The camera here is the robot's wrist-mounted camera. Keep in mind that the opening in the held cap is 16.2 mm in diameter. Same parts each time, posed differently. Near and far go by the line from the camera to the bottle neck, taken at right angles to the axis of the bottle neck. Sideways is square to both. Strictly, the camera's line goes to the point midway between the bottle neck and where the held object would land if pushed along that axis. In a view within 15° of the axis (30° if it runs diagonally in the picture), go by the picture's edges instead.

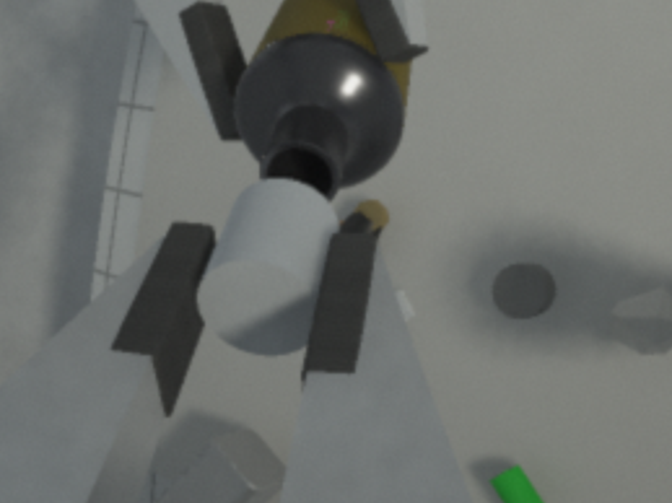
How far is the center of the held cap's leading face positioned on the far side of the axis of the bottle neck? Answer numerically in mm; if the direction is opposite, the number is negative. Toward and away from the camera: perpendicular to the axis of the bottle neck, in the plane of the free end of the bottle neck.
0.0
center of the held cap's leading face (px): [284, 224]
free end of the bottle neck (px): [299, 177]
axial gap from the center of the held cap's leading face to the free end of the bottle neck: 16.2 mm

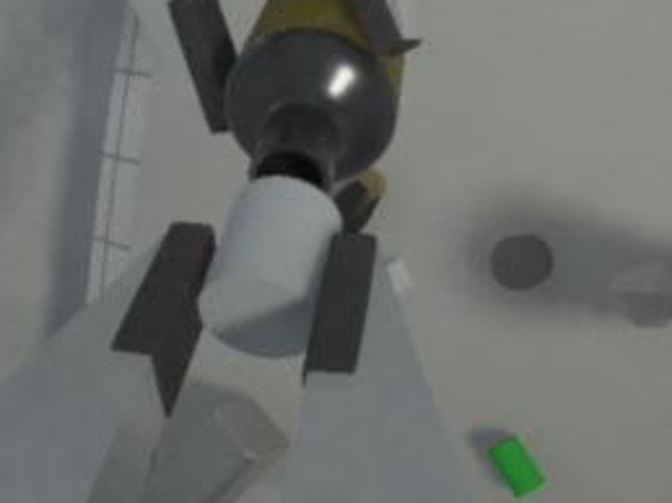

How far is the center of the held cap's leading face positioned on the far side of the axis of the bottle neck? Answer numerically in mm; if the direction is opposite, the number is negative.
-1.3
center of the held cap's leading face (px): [287, 218]
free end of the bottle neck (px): [289, 180]
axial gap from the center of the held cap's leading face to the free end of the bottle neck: 13.0 mm

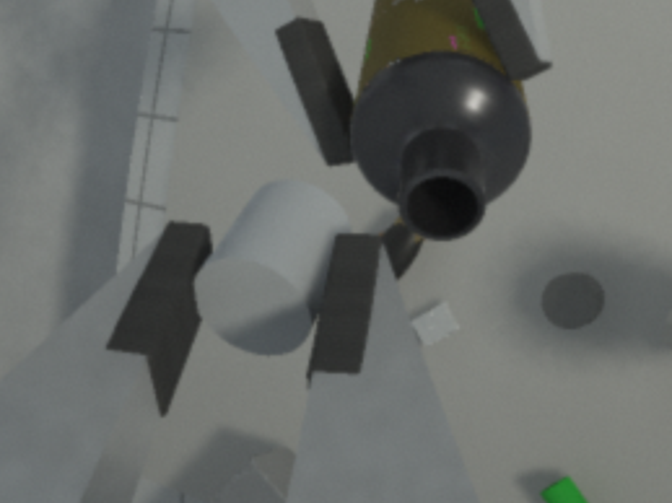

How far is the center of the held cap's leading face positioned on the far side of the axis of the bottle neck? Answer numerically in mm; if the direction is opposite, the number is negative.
+3.5
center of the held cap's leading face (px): [299, 225]
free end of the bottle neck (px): [442, 206]
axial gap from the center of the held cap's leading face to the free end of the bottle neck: 6.2 mm

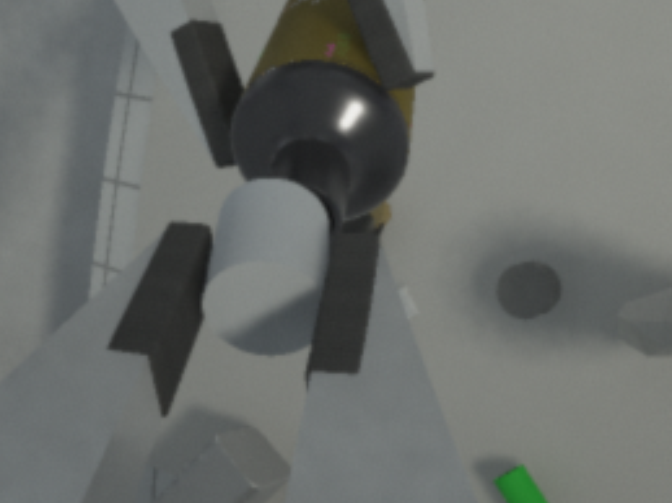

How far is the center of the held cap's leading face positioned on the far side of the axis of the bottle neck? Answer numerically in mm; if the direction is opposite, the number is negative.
-1.1
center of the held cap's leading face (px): [273, 223]
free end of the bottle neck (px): [298, 219]
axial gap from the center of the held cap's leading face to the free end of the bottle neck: 4.8 mm

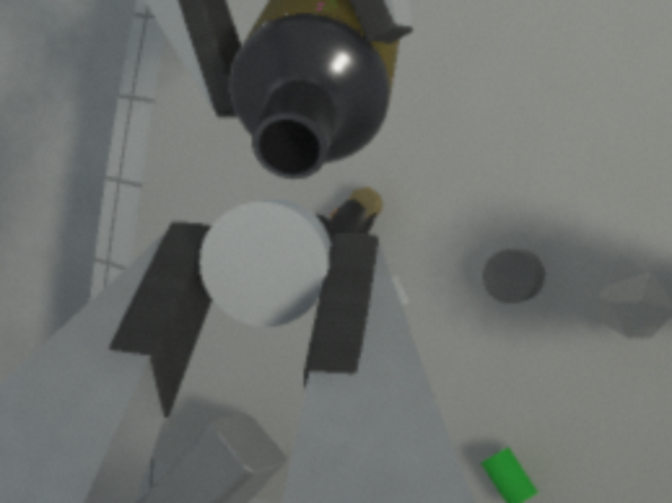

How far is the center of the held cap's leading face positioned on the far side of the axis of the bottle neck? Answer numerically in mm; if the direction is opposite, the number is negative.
+3.9
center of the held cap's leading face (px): [277, 252]
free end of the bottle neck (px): [289, 147]
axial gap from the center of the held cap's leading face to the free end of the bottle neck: 29.6 mm

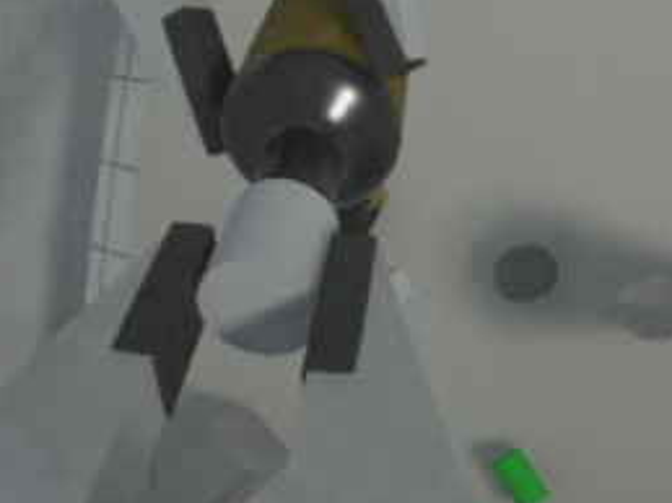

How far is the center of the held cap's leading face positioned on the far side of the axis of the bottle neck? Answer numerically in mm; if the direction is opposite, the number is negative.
0.0
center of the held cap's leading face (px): [284, 224]
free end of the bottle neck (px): [288, 209]
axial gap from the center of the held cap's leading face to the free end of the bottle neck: 4.4 mm

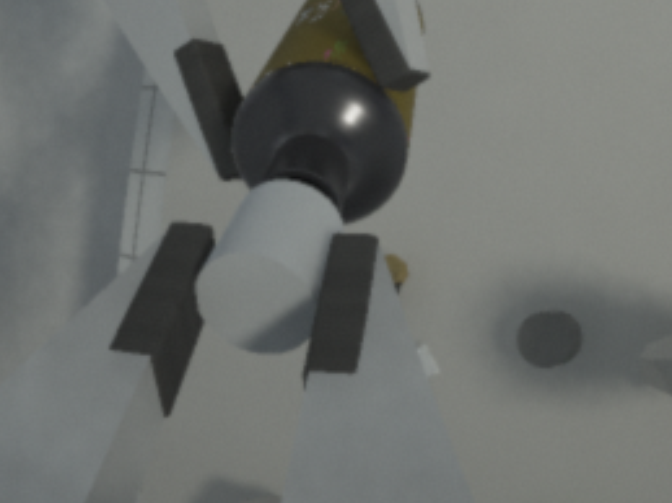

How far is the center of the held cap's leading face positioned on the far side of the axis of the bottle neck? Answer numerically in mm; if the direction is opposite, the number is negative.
+0.1
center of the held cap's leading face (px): [290, 227]
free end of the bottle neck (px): [297, 207]
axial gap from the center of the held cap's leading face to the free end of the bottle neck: 7.4 mm

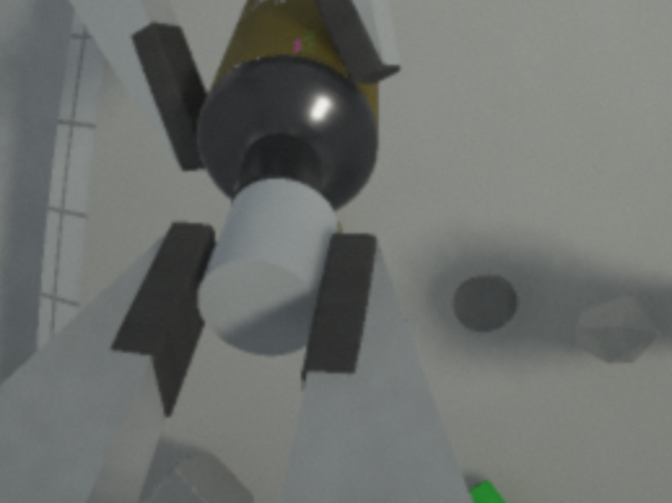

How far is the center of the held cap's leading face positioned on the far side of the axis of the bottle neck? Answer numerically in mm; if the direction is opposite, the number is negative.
+0.1
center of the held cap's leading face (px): [283, 224]
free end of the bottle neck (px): [274, 212]
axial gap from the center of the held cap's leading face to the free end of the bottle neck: 3.0 mm
